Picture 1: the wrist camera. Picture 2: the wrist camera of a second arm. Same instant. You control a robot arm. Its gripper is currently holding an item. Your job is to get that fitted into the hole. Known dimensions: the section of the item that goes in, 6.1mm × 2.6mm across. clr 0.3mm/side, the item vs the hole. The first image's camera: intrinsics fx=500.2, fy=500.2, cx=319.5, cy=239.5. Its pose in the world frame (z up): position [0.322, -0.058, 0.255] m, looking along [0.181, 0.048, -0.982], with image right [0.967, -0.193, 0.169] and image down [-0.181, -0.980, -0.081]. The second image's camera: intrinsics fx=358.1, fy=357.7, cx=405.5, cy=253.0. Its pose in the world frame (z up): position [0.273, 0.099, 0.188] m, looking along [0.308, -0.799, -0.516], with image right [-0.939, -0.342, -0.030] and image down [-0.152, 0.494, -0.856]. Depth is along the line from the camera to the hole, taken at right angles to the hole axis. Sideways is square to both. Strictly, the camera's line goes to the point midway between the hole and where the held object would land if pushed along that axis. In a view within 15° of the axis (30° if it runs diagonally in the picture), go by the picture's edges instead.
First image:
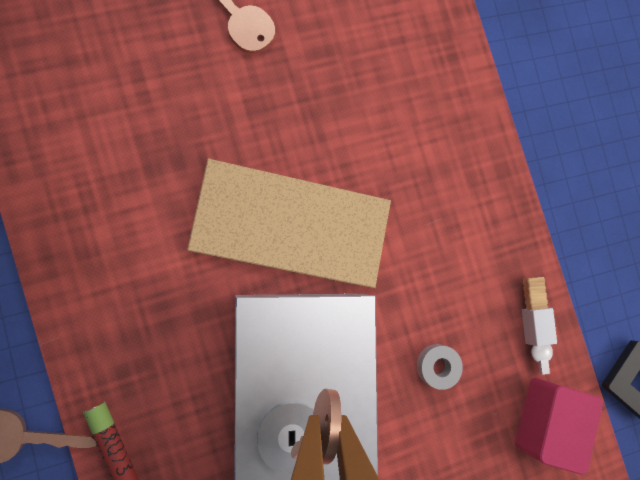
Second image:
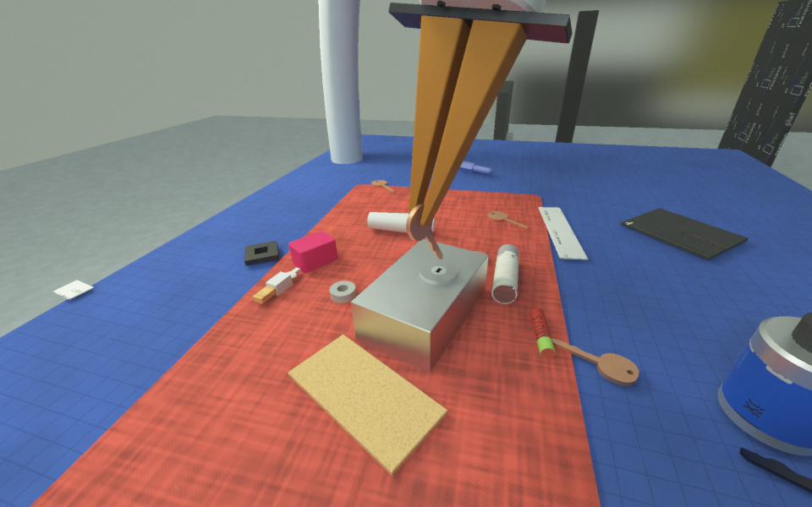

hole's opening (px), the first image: (291, 438)
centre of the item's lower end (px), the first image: (294, 452)
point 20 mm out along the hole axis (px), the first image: (297, 453)
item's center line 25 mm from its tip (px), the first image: (309, 439)
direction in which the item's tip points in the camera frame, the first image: [-0.28, 0.54, 0.79]
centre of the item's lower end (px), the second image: (440, 258)
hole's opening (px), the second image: (438, 270)
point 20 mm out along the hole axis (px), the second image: (439, 248)
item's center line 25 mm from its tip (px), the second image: (429, 240)
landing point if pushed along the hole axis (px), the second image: (440, 268)
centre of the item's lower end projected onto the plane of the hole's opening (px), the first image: (291, 445)
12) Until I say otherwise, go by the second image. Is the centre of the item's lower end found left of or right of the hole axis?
right
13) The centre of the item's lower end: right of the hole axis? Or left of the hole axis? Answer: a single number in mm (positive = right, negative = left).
+1.4
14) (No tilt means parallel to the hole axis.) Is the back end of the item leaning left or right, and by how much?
Left, 19°
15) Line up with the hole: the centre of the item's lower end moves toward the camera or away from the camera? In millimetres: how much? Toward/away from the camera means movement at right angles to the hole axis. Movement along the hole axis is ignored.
toward, 2.7 mm
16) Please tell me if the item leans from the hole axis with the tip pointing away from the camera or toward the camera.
away
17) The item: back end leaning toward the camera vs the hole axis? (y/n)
yes
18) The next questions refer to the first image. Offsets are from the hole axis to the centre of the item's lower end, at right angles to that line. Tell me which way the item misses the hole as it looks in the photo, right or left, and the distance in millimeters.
Left, 1.1 millimeters
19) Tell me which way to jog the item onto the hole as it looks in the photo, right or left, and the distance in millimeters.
Right, 1.1 millimeters
